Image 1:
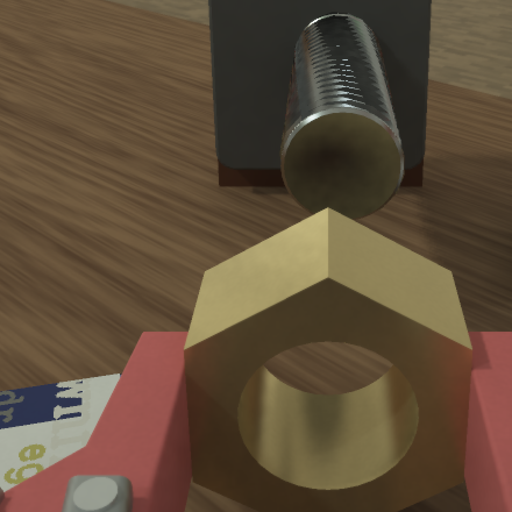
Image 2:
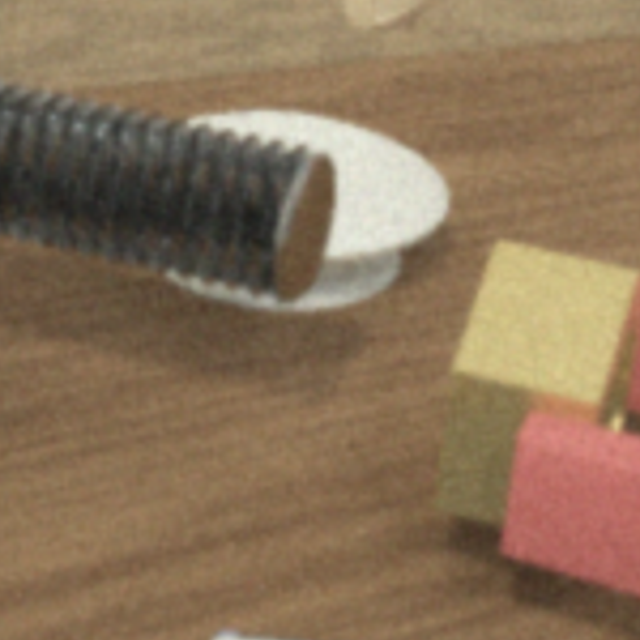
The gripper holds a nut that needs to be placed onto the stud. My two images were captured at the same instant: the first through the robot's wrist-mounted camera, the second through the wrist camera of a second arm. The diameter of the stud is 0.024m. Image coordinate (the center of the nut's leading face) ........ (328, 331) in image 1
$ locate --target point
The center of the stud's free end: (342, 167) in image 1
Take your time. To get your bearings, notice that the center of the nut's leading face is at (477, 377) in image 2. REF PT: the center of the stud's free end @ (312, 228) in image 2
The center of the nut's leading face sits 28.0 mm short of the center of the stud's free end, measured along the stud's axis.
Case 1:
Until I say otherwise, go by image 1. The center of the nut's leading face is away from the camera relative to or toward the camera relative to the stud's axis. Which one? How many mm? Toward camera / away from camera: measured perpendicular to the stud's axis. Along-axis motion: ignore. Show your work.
Image 1: leading end at (328, 331), stud at (342, 167)
Image 2: leading end at (477, 377), stud at (312, 228)
Let g be the gap along the axis, d the offset away from image 1's camera, and s the offset to the right in image 1
s ≈ -3.0 mm
In image 1 it looks 26.1 mm out along the axis: 0.4 g + 0.92 d + 0.02 s = 26.1
In image 2 it looks 28.2 mm out along the axis: 0.96 g + 0.13 d + 0.25 s = 28.2
Solving: g = 28.0 mm, d = 16.3 mm
So: away, 16.3 mm
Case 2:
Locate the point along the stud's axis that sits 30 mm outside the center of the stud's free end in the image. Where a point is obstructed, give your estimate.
(345, 246)
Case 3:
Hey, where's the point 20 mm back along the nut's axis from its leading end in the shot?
(328, 416)
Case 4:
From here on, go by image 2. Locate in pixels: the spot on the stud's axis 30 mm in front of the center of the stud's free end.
(509, 272)
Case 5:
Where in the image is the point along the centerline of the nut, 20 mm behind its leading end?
(611, 409)
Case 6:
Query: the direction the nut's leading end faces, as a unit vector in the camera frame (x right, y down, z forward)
[-0.95, -0.21, 0.21]
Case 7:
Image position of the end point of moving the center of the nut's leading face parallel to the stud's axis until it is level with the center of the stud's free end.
(297, 334)
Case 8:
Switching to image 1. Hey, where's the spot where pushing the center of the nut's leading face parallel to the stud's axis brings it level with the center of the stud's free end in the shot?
(328, 245)
